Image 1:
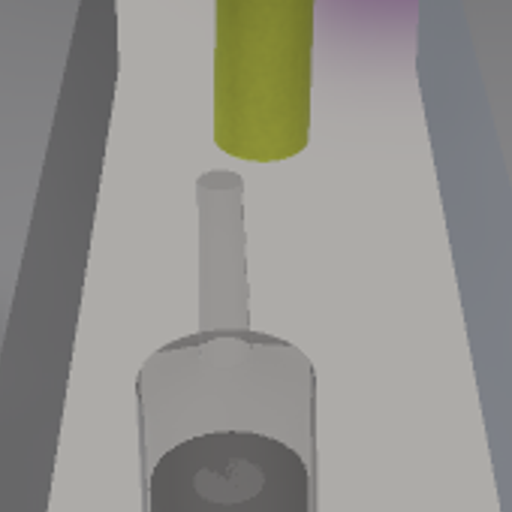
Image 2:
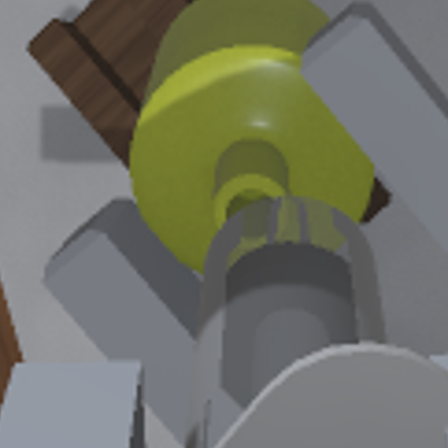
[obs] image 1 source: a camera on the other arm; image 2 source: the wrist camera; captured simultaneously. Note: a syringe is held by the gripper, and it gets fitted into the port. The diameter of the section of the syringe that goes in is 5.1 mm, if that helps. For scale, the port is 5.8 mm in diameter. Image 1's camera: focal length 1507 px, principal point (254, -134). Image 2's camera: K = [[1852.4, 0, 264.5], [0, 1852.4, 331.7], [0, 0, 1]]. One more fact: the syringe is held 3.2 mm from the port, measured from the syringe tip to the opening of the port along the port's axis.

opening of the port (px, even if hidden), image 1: (261, 141)
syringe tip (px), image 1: (219, 179)
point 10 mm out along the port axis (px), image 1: (258, 235)
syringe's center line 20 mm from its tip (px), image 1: (225, 368)
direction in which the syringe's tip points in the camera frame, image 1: [-0.02, -0.97, -0.26]
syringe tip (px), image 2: (288, 212)
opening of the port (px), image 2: (251, 214)
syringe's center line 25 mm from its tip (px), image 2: (289, 291)
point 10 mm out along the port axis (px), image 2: (251, 237)
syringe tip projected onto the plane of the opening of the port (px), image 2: (287, 205)
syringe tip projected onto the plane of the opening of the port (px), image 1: (220, 149)

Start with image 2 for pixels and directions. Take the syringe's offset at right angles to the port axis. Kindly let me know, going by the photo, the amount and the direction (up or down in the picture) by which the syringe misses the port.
Up, 1.0 mm

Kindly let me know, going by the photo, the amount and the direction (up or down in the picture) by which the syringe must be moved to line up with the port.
Down, 1.0 mm

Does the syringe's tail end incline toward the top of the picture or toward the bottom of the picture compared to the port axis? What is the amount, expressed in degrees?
3° down

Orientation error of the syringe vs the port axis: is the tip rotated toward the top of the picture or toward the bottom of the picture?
up

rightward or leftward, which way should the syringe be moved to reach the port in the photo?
leftward
